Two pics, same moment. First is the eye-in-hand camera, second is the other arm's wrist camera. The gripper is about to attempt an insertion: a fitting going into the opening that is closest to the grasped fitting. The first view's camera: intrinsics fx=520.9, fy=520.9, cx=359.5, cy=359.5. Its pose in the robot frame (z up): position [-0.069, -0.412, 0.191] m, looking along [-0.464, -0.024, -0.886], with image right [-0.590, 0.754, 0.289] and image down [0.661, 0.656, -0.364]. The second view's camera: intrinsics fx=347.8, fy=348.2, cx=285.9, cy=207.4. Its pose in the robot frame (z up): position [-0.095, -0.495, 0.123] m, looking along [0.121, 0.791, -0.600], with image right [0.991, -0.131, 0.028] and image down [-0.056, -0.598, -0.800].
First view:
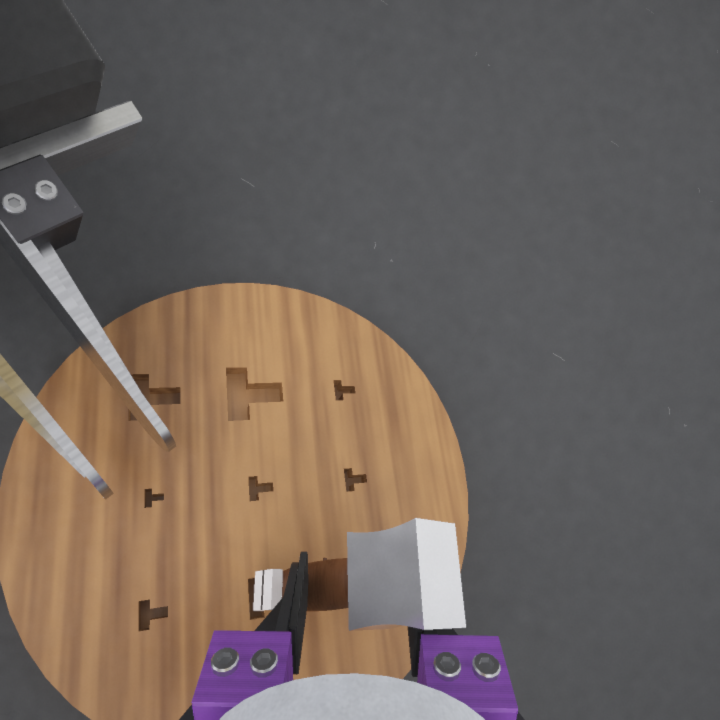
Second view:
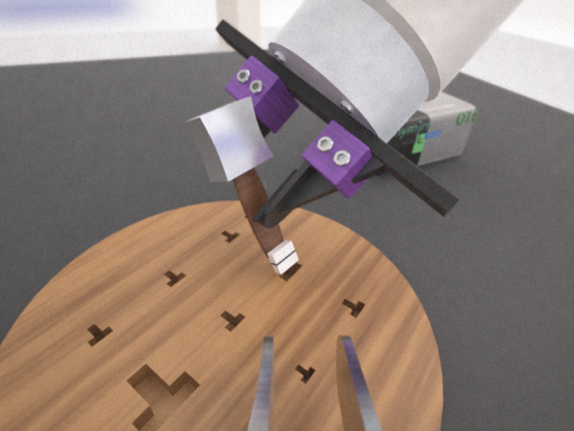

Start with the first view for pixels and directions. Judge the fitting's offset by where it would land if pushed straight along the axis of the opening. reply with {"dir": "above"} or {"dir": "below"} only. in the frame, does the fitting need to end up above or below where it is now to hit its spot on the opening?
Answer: {"dir": "below"}

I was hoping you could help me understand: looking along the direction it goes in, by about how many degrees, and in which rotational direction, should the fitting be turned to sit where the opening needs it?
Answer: 8° counterclockwise

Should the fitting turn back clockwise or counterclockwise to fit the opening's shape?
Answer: counterclockwise

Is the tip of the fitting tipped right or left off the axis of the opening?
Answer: left

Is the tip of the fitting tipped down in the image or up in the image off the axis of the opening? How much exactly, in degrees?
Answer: down, 4 deg

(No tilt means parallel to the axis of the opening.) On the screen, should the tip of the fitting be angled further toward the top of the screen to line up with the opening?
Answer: Yes
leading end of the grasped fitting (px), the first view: [268, 590]
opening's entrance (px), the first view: [267, 595]
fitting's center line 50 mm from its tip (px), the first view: [380, 578]
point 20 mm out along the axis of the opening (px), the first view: [277, 598]
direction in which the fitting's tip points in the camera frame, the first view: [-0.68, 0.35, 0.65]
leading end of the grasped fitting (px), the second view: [282, 265]
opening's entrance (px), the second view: [284, 267]
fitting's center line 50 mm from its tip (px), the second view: [237, 158]
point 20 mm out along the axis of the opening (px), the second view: [285, 232]
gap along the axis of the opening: 0.0025 m
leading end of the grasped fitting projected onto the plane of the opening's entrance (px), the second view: [281, 269]
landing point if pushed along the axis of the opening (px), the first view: [267, 590]

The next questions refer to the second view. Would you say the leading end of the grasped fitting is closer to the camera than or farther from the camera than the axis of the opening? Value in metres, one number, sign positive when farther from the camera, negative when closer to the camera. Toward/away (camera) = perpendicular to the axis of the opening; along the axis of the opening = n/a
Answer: -0.0012
